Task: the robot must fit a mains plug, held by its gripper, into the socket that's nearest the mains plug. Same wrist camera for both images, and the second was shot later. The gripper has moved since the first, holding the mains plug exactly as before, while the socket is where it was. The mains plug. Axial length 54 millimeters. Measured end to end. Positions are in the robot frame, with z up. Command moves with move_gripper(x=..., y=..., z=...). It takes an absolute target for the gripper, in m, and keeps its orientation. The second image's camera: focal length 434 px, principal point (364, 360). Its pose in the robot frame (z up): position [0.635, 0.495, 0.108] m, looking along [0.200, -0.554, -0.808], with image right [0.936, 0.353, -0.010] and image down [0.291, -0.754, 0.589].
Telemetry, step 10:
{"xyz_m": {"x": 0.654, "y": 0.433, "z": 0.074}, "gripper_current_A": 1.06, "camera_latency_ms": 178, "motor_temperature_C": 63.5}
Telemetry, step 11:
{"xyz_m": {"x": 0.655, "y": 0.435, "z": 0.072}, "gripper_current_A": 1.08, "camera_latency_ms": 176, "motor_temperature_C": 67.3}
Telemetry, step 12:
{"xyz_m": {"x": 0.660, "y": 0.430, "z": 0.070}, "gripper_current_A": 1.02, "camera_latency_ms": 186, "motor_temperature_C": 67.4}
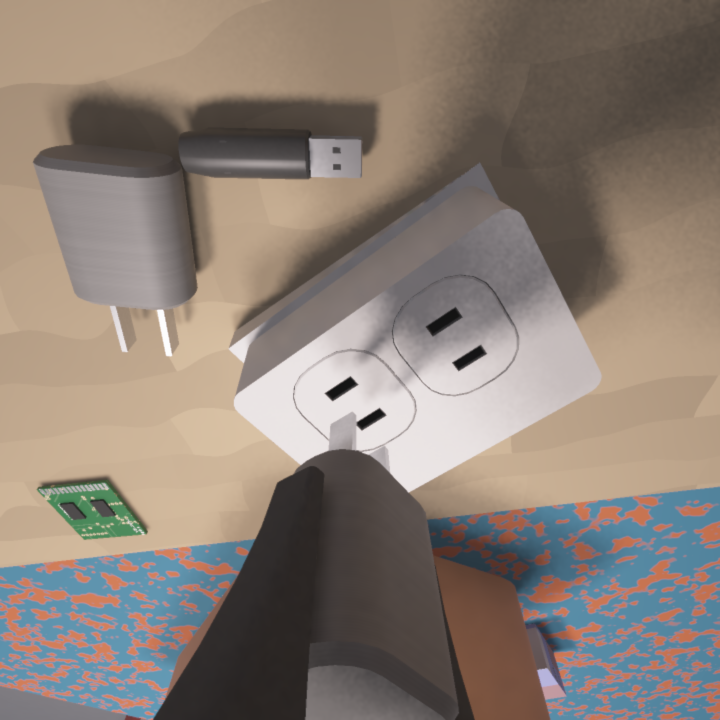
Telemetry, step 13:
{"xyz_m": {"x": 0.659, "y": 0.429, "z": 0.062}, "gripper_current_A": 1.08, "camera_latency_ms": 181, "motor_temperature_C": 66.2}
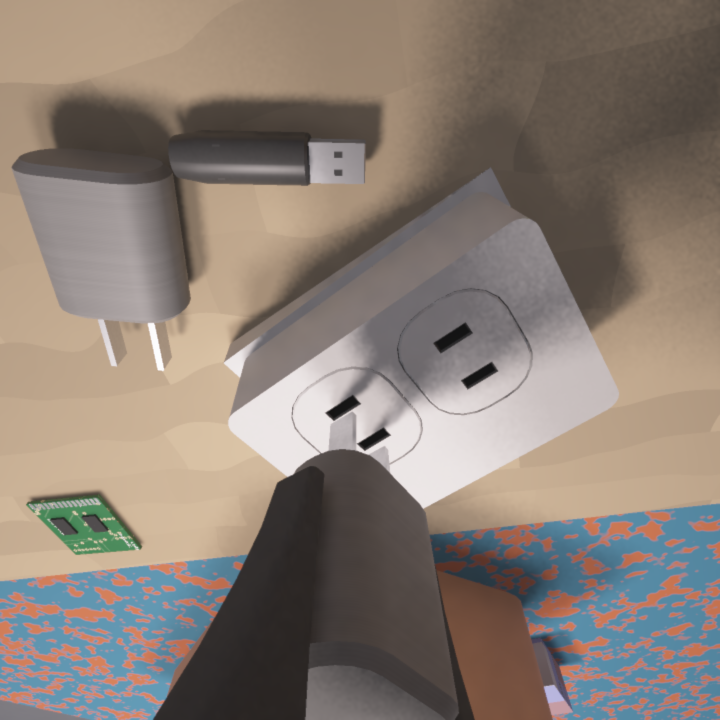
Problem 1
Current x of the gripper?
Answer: 0.659 m
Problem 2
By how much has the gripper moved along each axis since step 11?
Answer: {"x": 0.004, "y": -0.006, "z": -0.010}
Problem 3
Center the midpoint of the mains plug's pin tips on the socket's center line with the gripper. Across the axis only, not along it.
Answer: move_gripper(x=0.659, y=0.429, z=0.062)
